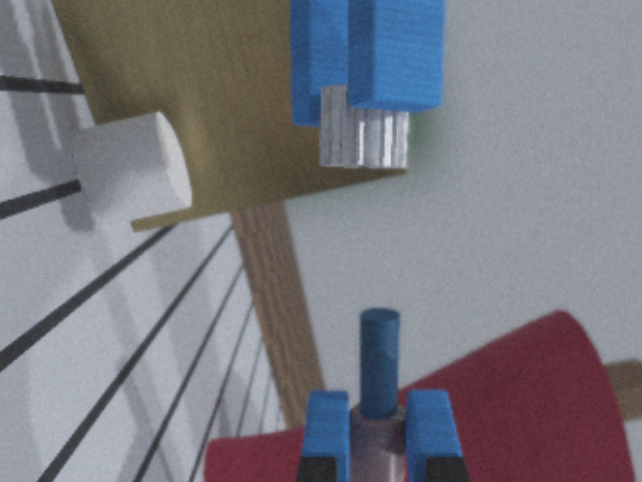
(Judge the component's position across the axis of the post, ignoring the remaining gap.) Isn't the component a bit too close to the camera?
No

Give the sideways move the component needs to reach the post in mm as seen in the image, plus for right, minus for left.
+4.0 mm

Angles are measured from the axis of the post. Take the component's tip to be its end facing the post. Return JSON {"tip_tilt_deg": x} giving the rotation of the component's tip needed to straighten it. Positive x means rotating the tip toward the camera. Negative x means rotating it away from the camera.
{"tip_tilt_deg": -11.3}

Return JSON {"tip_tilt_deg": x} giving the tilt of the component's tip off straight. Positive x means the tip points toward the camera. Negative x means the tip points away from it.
{"tip_tilt_deg": 11.3}

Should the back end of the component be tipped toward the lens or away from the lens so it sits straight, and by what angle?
Toward the lens, 11.3°
